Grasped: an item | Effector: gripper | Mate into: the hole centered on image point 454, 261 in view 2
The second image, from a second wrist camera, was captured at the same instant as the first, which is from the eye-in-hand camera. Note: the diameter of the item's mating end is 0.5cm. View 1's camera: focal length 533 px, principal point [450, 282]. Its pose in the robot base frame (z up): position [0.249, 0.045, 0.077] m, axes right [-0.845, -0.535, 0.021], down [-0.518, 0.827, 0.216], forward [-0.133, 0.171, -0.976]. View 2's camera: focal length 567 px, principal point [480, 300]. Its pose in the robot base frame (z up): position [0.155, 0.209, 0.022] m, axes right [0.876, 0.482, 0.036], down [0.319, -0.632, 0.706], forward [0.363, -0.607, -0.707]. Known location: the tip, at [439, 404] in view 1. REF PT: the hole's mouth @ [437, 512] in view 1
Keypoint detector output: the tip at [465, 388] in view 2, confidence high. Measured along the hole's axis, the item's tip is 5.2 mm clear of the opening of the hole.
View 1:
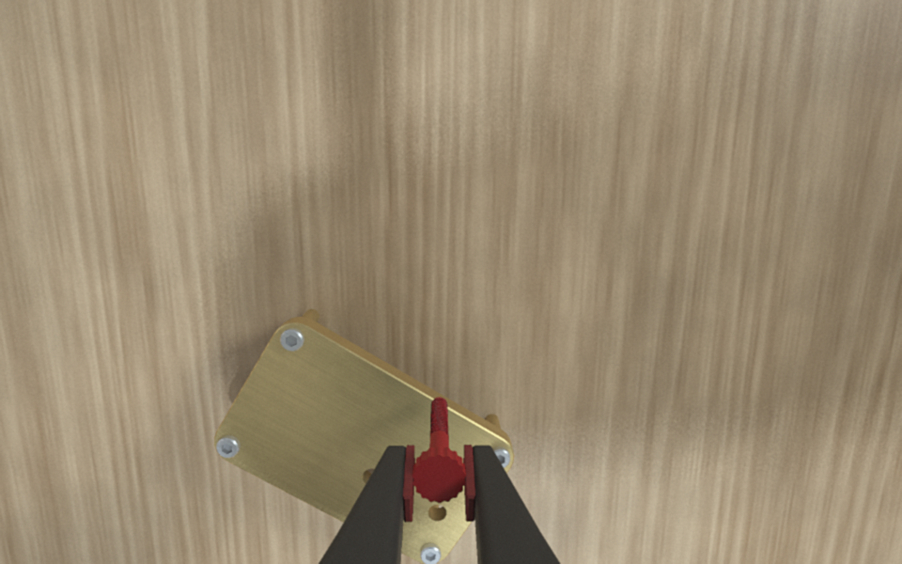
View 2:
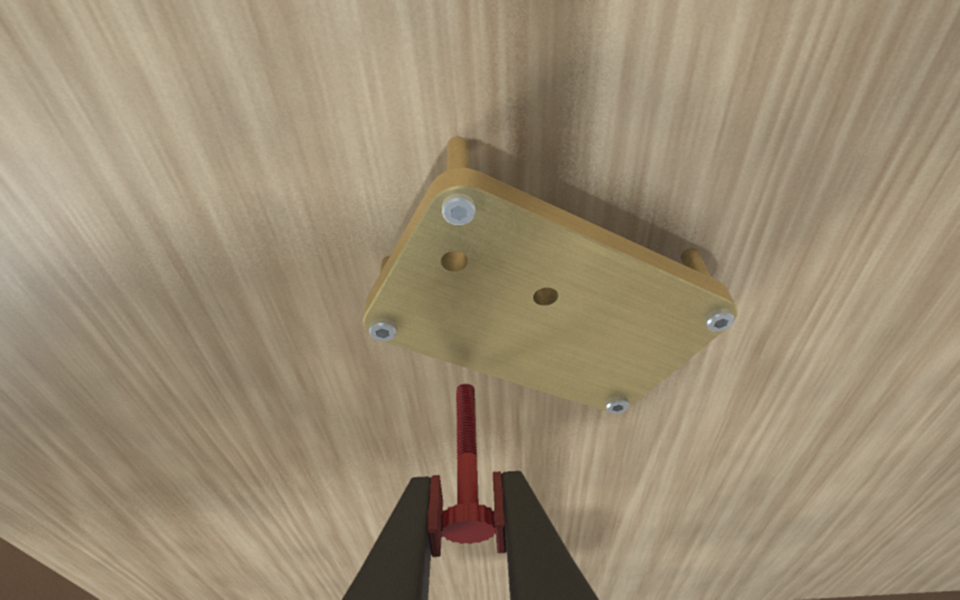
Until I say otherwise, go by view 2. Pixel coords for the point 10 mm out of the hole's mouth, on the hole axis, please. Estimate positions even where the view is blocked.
[454, 293]
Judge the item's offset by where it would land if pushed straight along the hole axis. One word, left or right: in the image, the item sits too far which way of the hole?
right
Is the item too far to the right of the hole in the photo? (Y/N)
Y
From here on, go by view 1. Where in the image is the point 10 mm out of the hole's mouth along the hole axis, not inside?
[437, 534]
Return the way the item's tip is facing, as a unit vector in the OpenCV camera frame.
[-0.02, -0.22, 0.98]
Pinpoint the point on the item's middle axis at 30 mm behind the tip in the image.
[439, 460]
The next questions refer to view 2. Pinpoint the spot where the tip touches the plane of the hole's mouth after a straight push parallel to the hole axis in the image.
[465, 372]
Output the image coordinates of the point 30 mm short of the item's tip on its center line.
[467, 498]
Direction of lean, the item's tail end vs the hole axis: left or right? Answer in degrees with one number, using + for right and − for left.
0
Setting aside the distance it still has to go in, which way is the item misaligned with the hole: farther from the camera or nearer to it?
Farther
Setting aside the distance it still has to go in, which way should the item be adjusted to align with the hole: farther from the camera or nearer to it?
Nearer
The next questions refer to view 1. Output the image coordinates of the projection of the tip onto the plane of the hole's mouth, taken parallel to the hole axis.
[439, 396]
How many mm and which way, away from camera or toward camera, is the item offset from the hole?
39.5 mm toward the camera.
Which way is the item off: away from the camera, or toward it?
toward
